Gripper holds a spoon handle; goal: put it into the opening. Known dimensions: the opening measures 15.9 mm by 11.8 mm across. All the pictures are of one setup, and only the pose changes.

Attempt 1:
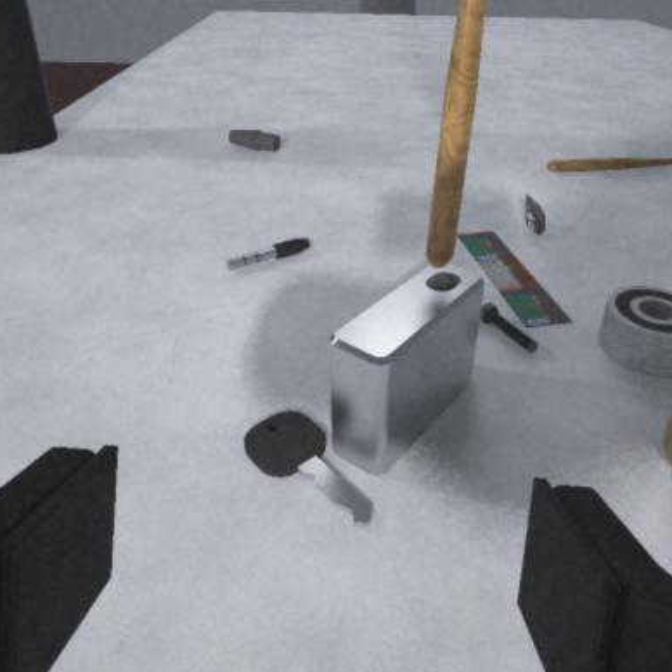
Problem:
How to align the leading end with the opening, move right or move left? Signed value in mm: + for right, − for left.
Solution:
2.5
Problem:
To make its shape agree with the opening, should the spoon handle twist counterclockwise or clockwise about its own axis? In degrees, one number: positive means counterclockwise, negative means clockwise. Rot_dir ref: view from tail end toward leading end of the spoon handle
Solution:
0
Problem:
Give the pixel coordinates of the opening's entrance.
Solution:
(443, 281)
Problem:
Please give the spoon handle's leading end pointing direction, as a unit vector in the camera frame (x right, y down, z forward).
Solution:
[-0.08, 0.90, 0.43]
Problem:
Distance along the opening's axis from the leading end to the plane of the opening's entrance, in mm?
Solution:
9.8 mm

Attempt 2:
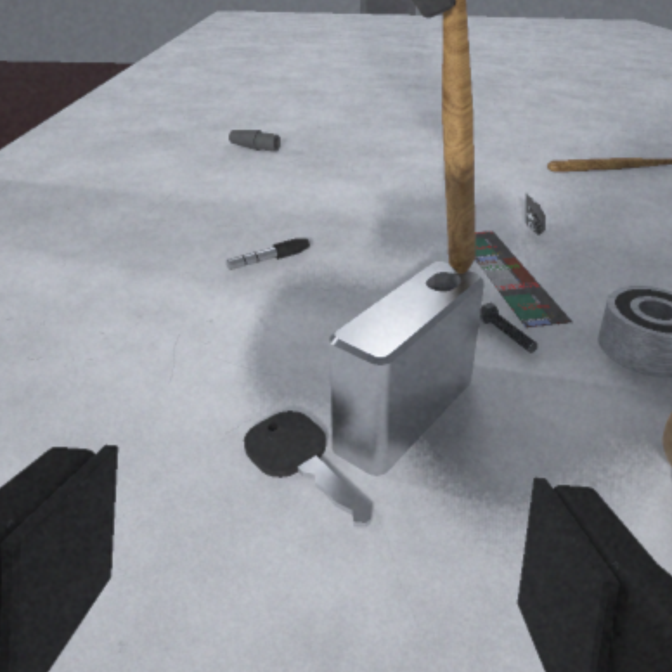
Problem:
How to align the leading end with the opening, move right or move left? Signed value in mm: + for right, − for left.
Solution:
-6.9
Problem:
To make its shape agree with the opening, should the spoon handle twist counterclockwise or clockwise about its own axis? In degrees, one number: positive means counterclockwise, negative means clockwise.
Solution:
1
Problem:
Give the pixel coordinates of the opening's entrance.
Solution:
(443, 281)
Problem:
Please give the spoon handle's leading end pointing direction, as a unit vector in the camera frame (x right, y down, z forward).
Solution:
[0.10, 0.81, 0.57]
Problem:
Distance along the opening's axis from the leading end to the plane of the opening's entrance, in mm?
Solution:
0.8 mm

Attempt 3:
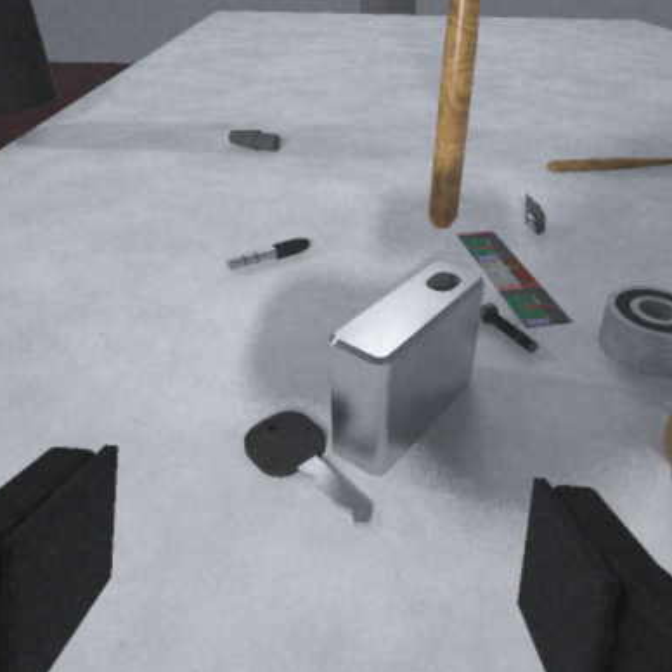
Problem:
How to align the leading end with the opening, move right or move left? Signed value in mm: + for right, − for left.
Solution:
2.4
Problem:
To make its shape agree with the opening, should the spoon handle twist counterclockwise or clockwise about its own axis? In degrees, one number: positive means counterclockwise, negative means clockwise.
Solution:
1
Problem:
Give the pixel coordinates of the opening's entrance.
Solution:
(443, 281)
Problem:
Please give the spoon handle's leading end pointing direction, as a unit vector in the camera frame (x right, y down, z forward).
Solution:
[-0.07, 0.94, 0.34]
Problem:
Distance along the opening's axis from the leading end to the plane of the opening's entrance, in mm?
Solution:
25.3 mm

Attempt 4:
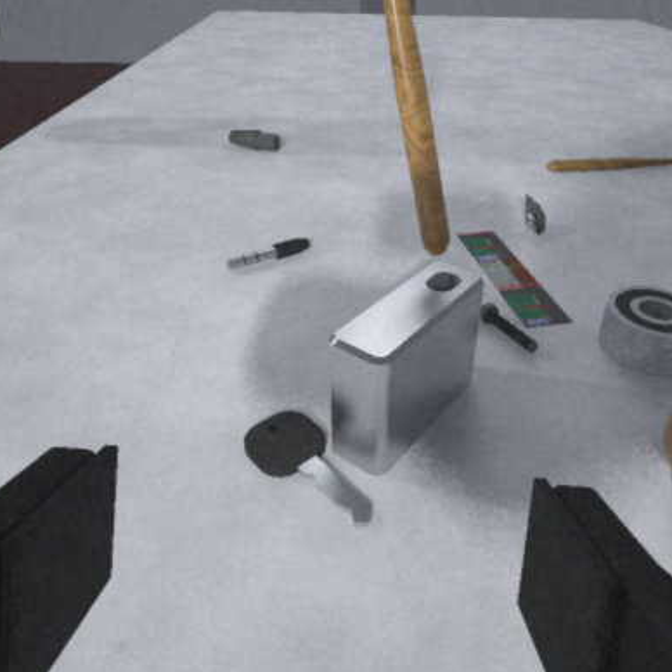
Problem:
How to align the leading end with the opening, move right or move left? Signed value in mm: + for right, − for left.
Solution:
3.0
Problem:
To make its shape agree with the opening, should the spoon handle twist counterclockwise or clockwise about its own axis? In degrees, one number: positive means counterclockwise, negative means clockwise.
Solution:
0
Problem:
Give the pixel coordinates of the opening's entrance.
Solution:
(443, 281)
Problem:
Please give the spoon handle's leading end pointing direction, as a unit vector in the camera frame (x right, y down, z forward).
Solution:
[0.19, 0.92, 0.35]
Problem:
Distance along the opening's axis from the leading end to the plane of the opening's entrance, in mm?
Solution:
10.8 mm

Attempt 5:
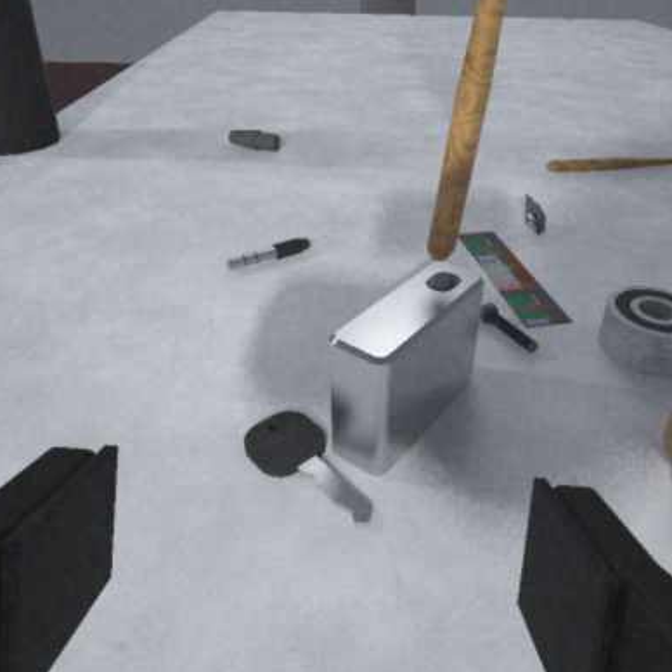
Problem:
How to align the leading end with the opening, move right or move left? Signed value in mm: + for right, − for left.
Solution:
2.5
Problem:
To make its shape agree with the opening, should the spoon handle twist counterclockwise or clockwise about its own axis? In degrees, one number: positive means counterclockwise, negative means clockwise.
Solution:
5
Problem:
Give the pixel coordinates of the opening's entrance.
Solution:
(443, 281)
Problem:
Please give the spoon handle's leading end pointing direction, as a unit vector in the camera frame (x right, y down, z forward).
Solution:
[-0.14, 0.86, 0.48]
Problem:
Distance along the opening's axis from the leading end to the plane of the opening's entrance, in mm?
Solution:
11.2 mm

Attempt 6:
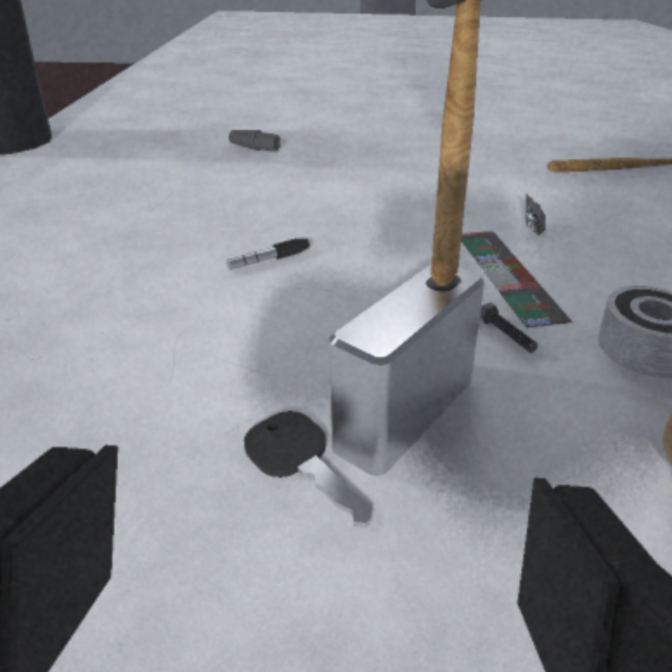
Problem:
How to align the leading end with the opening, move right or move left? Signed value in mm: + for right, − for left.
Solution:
0.0
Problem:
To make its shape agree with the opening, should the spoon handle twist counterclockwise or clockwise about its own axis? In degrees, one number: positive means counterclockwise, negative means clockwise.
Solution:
0
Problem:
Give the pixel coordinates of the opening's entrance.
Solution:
(443, 281)
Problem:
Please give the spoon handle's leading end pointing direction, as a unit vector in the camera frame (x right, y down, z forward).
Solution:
[-0.03, 0.87, 0.50]
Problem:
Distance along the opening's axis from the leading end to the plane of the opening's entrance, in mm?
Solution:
0.1 mm

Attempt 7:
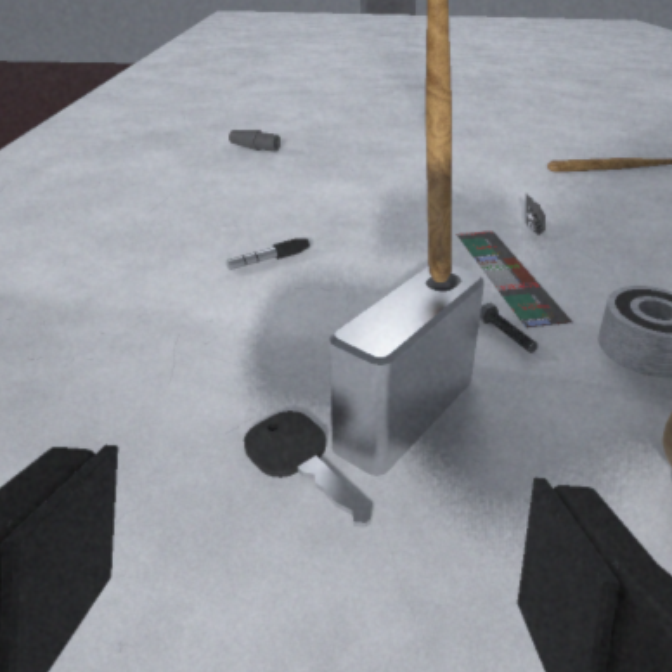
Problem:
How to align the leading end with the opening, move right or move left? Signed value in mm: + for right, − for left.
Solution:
1.4
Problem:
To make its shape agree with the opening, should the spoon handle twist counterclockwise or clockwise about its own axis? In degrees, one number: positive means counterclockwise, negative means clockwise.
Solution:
-31
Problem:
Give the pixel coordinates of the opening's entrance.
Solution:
(443, 281)
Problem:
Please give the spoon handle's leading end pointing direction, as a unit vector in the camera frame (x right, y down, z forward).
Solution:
[0.06, 0.87, 0.49]
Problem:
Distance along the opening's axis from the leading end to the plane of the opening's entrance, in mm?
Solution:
6.2 mm

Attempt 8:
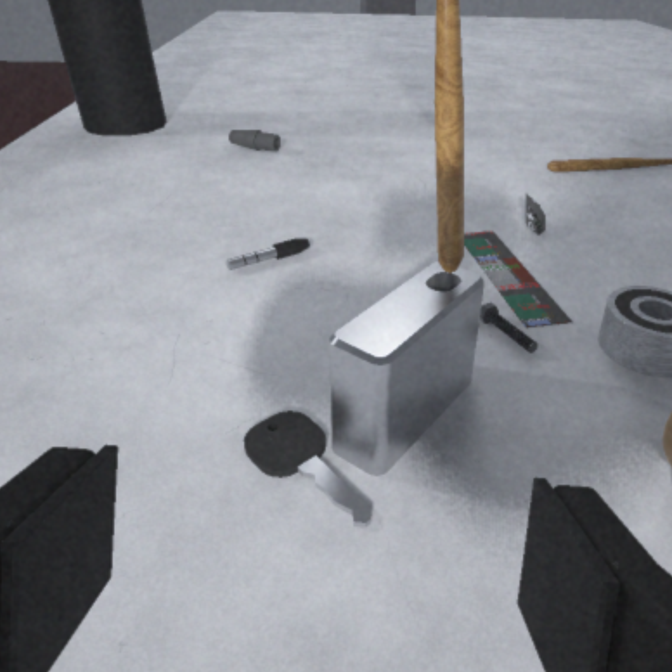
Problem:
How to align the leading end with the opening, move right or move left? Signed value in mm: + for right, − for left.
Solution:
-2.5
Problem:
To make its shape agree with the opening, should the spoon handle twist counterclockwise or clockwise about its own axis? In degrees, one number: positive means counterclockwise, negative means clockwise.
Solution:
-13
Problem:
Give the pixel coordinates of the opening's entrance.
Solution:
(443, 281)
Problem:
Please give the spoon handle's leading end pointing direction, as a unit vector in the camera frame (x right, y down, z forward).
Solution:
[0.06, 0.90, 0.44]
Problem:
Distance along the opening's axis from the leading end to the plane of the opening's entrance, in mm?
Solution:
6.2 mm
